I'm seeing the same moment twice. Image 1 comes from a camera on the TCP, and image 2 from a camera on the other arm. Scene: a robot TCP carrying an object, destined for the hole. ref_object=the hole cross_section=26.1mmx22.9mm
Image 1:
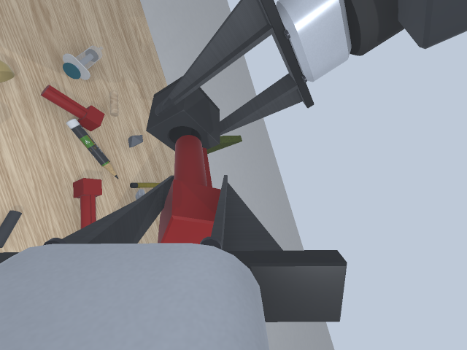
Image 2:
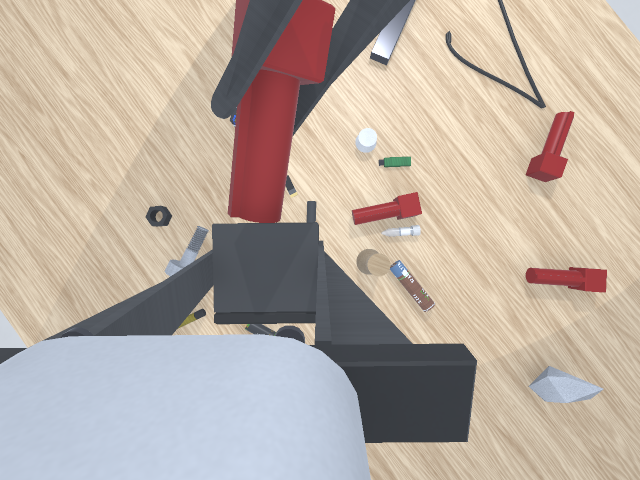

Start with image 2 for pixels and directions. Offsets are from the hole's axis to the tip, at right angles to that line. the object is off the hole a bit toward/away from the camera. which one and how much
away, 2.1 mm

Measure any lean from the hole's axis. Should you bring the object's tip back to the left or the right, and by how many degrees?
The right, 8°

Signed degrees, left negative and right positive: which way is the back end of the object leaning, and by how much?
+8°

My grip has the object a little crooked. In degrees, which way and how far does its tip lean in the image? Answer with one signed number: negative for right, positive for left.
8°

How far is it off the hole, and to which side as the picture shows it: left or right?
6.0 mm to the left

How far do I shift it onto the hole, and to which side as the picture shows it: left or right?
6.0 mm to the right

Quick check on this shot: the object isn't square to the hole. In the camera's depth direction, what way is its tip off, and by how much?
Away from the camera, 18°

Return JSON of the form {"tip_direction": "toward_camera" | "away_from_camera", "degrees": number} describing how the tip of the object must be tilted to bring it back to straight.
{"tip_direction": "toward_camera", "degrees": 18}

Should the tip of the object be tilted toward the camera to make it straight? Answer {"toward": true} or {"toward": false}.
{"toward": true}
